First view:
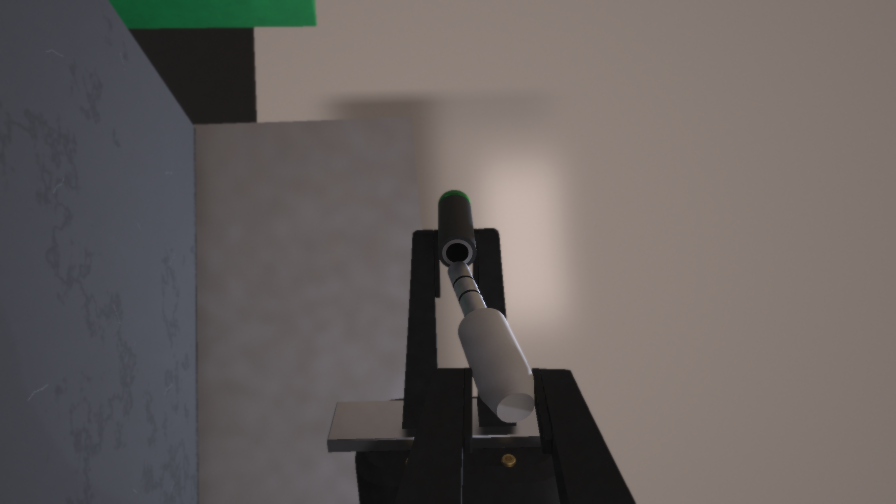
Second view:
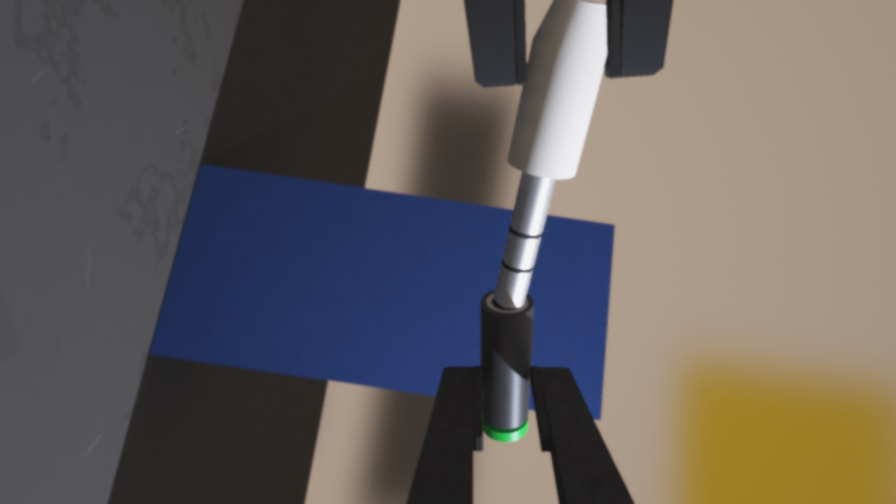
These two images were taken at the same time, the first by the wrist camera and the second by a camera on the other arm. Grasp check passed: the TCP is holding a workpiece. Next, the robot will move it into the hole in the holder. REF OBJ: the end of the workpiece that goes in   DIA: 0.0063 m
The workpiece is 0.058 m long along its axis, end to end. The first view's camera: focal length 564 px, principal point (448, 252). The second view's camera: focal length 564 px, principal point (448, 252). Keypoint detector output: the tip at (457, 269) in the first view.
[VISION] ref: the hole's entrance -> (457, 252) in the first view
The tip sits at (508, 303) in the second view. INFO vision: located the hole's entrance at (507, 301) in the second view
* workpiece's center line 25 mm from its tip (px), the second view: (534, 191)
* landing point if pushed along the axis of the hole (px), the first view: (457, 265)
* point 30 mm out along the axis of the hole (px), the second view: (510, 168)
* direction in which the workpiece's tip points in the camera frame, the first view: [-0.19, -0.47, 0.86]
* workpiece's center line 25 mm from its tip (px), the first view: (477, 317)
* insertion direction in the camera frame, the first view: [-0.02, -0.48, 0.88]
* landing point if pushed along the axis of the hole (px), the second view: (507, 312)
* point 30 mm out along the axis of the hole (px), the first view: (461, 310)

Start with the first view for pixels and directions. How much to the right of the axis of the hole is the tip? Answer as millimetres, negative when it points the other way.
-0.3

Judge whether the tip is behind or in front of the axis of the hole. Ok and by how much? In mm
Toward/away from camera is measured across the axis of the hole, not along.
4.2 mm behind
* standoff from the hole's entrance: 2.3 mm
